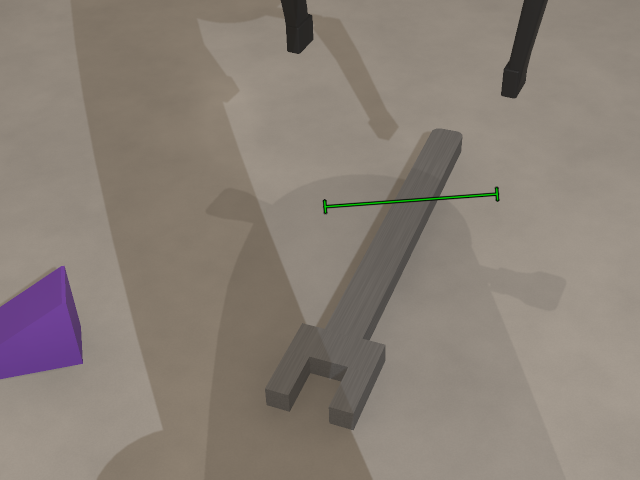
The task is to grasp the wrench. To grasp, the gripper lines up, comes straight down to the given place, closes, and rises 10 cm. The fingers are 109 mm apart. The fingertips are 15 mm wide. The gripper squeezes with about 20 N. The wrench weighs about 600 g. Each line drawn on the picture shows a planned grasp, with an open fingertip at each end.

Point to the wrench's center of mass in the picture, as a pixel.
[383, 263]

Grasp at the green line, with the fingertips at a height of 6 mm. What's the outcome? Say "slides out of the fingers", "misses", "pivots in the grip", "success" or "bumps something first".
pivots in the grip
